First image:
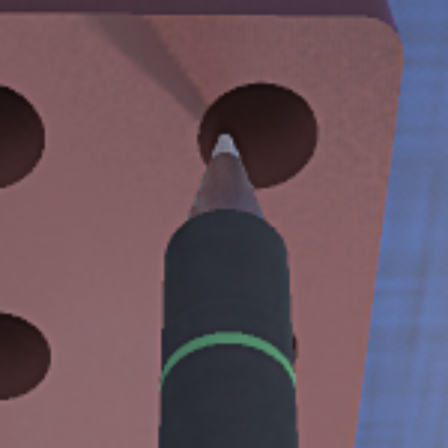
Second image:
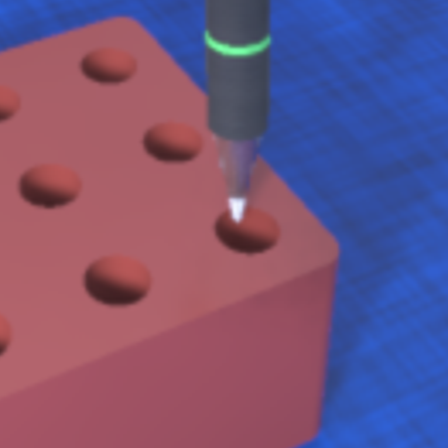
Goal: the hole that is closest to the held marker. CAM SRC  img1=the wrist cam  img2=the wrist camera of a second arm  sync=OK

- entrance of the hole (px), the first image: (258, 137)
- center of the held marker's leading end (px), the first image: (225, 138)
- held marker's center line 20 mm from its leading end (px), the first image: (226, 252)
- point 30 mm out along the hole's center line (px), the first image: (293, 314)
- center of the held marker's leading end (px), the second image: (237, 217)
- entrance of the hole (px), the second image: (247, 230)
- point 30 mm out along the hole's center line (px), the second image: (256, 103)
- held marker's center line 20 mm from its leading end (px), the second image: (237, 129)
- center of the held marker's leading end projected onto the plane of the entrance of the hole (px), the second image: (237, 218)
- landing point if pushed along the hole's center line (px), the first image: (224, 137)
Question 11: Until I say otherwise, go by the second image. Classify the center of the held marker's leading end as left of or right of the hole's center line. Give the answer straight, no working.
left
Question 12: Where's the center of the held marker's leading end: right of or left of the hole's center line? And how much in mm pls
2.0 mm left
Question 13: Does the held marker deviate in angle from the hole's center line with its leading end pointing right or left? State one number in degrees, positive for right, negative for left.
3
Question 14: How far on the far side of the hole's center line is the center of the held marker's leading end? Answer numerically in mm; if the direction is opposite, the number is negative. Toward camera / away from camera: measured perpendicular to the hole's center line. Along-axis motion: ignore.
2.7
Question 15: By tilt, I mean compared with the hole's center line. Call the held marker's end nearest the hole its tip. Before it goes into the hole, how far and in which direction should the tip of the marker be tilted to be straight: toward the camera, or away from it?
4° away from the camera
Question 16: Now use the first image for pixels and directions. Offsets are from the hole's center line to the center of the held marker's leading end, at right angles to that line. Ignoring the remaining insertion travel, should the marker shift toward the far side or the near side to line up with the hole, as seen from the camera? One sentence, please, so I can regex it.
It should shift toward the far side.
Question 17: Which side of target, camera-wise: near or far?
Near.
